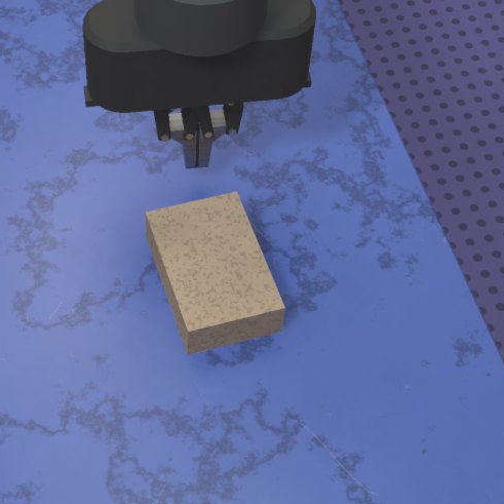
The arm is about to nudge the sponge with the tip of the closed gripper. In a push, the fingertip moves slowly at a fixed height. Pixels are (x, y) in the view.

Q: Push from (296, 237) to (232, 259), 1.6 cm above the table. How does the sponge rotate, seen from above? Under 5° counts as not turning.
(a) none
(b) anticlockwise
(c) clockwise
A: a
